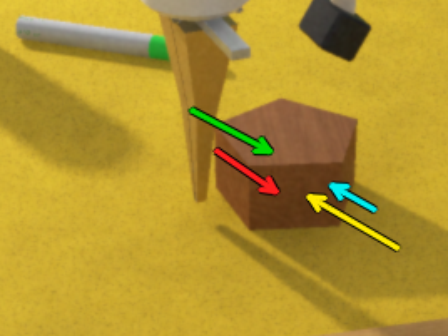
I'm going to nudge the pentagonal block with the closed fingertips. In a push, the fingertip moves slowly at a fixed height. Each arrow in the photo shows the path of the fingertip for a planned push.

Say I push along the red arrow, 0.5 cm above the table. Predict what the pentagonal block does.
It slides, and turns counterclockwise by about 15° (seen from above).
